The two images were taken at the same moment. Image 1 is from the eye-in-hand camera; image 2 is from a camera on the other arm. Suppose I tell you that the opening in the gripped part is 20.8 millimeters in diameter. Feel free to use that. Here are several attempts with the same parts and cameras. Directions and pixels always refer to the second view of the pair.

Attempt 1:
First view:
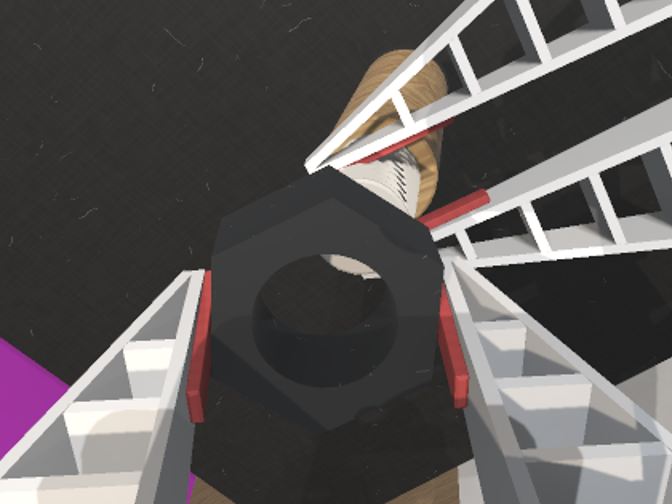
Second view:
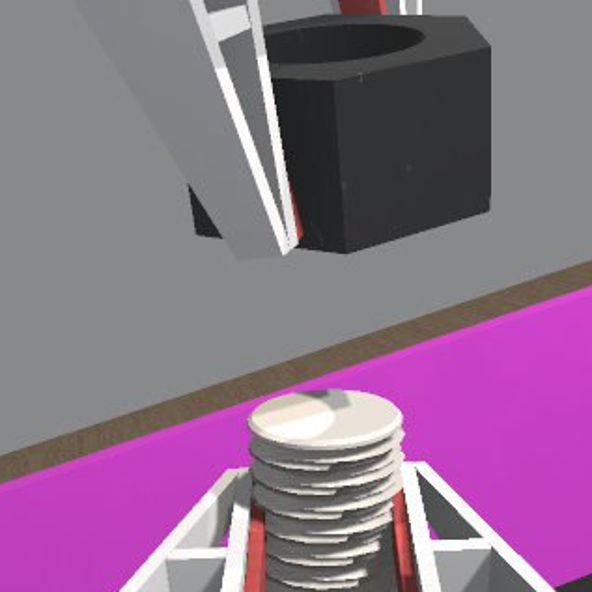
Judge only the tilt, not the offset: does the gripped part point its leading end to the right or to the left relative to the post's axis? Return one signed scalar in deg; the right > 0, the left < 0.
3

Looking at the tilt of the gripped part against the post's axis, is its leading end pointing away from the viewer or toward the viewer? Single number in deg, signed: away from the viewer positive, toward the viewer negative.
10

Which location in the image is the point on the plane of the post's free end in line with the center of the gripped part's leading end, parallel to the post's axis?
[345, 407]

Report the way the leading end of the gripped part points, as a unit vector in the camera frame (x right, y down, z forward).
[0.07, 0.84, 0.53]

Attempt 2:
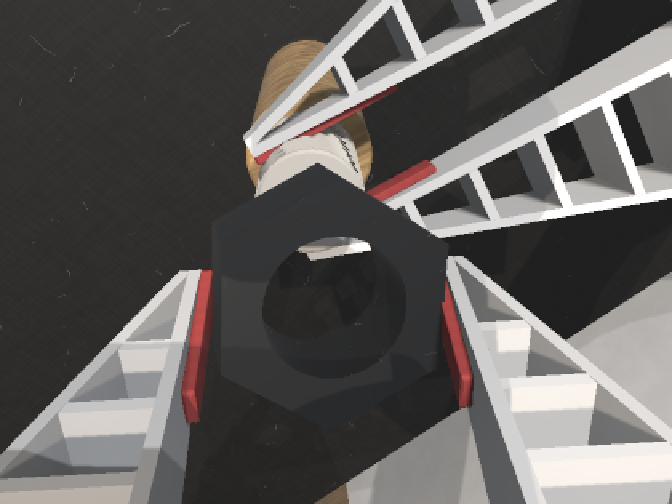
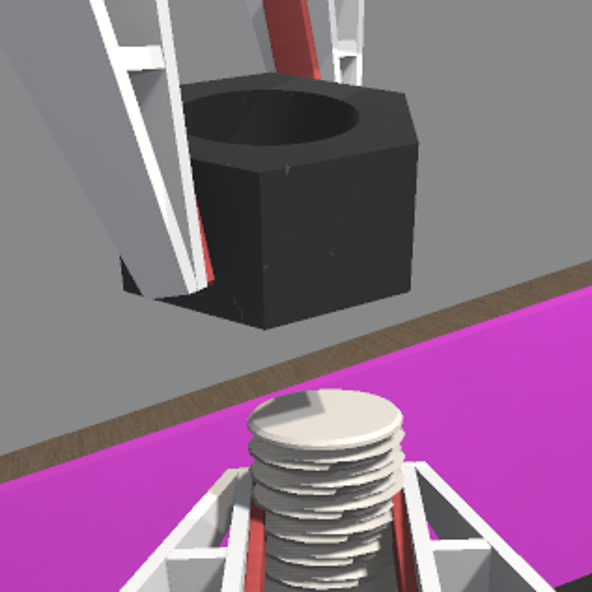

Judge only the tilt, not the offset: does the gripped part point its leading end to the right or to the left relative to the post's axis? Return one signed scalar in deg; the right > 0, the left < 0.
-2

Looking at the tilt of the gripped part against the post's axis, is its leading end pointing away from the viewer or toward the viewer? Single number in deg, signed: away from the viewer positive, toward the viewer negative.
12

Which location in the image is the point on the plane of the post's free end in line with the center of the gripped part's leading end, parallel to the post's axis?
[277, 406]

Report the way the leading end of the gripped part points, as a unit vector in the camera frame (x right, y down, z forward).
[-0.01, 0.82, 0.57]
